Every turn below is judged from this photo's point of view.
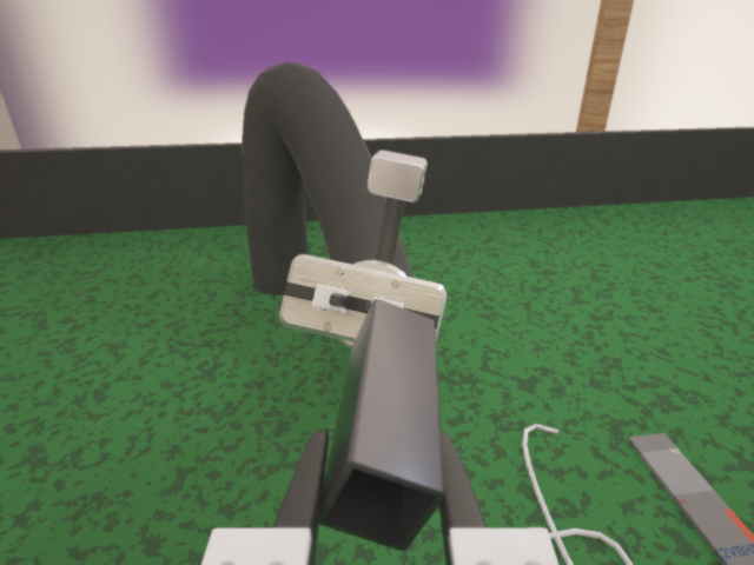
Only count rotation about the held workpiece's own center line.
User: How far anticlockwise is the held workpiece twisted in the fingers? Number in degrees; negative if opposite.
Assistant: -22
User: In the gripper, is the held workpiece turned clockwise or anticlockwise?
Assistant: clockwise
